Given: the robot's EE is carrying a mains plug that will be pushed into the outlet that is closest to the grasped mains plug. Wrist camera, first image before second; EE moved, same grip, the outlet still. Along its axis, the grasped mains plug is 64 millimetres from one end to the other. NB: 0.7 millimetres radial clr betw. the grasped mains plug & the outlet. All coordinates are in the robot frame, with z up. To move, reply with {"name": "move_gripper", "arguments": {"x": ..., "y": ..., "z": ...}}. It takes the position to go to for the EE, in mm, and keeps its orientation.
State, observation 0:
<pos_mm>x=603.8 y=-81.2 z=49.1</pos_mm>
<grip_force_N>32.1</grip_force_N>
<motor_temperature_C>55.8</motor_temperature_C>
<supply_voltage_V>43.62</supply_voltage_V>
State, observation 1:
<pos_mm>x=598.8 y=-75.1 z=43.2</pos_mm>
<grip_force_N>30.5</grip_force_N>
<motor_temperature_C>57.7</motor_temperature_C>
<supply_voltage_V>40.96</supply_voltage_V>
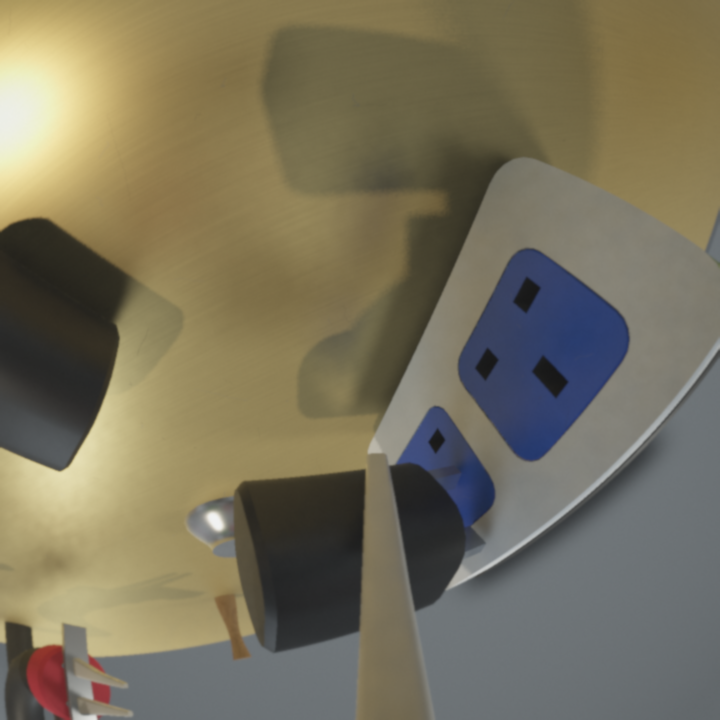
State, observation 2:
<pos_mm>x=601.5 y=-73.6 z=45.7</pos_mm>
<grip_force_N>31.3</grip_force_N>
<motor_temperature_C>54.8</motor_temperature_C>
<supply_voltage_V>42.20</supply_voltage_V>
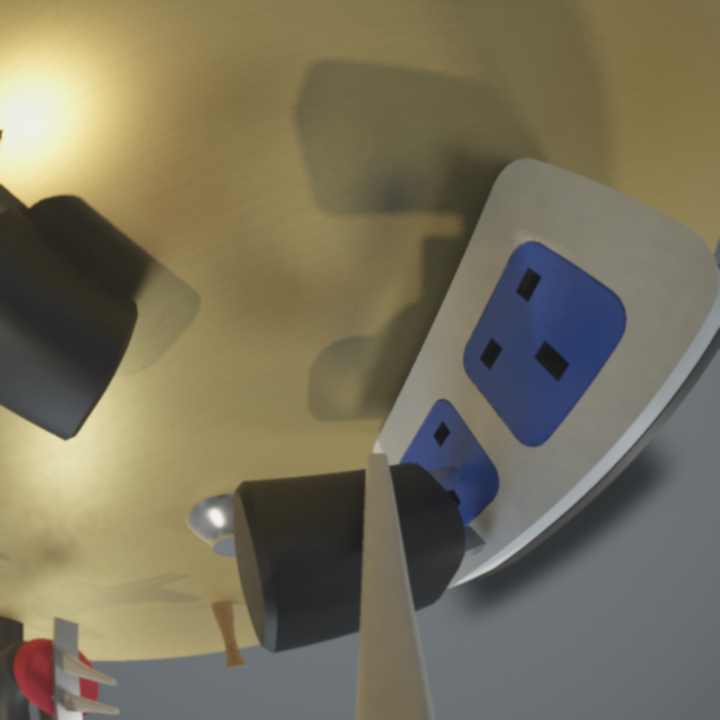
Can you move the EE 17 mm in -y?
{"name": "move_gripper", "arguments": {"x": 601.5, "y": -90.6, "z": 45.7}}
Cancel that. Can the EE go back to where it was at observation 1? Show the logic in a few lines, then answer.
Now at x=601.5 y=-73.6 z=45.7
Move by x=-2.7 y=-1.5 z=-2.5
x: 601.5 - 2.7 = 598.8
y: -73.6 - 1.5 = -75.1
z: 45.7 - 2.5 = 43.2
Answer: {"name": "move_gripper", "arguments": {"x": 598.8, "y": -75.1, "z": 43.2}}
